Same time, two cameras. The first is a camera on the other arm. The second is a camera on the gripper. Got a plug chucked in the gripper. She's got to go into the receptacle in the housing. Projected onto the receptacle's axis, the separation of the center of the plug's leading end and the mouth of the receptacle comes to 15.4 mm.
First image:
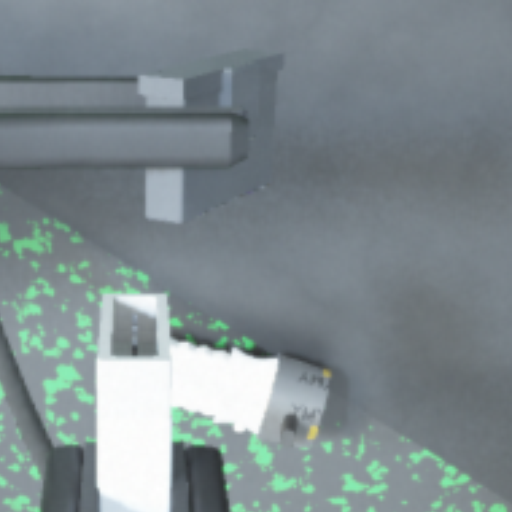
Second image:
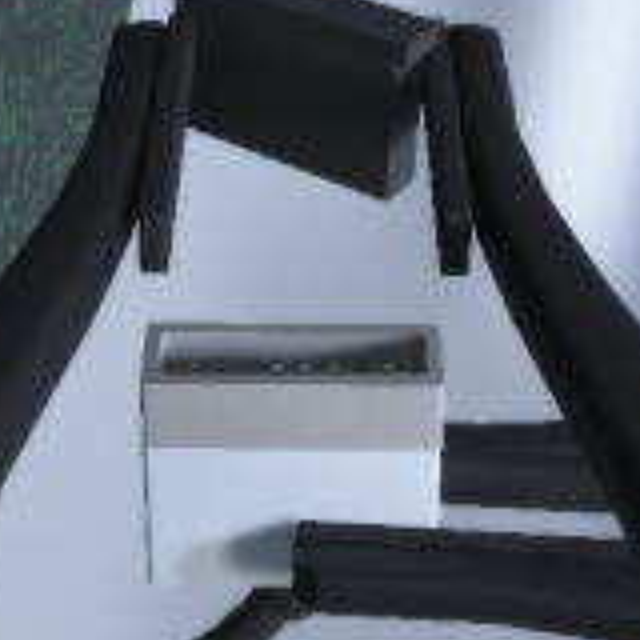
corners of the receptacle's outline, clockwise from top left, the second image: (161, 332), (424, 334), (428, 375), (156, 372)

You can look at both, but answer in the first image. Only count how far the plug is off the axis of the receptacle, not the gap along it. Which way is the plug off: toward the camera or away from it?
Away from the camera, 0.7 mm.

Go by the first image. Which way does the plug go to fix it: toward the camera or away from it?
Toward the camera, 0.7 mm.
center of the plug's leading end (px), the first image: (211, 200)
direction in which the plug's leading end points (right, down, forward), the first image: [0.00, 0.90, 0.45]
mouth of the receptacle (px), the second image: (292, 353)

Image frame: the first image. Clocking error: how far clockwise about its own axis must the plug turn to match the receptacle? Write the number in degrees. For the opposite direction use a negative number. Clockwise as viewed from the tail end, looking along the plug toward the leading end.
-32
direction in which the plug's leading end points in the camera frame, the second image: [-0.05, 0.88, 0.47]
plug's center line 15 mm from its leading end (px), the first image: (215, 70)
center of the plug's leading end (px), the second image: (290, 151)

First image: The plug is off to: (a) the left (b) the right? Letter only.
b

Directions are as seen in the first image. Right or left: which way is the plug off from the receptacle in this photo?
It's off to the right.
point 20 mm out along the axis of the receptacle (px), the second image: (293, 162)
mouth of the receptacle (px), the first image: (134, 324)
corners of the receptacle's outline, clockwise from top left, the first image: (113, 296), (156, 296), (159, 356), (109, 356)
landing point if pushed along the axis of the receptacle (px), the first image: (208, 323)
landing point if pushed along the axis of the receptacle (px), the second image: (289, 291)

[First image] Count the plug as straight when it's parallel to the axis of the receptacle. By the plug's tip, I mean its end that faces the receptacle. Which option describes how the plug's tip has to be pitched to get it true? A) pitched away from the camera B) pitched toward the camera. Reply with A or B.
B

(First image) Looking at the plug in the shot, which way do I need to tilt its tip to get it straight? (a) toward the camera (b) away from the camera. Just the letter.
a

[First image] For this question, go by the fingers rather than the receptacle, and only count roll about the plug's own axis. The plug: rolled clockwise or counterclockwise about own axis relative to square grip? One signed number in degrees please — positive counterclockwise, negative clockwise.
-32
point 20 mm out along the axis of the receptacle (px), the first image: (134, 162)
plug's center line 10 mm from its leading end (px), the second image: (295, 52)

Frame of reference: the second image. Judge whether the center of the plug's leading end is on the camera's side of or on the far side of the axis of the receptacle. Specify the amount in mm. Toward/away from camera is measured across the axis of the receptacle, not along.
far side, 9.2 mm

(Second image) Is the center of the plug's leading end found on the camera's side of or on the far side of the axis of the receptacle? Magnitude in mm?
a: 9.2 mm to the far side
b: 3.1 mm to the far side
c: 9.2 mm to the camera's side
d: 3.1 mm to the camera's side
a
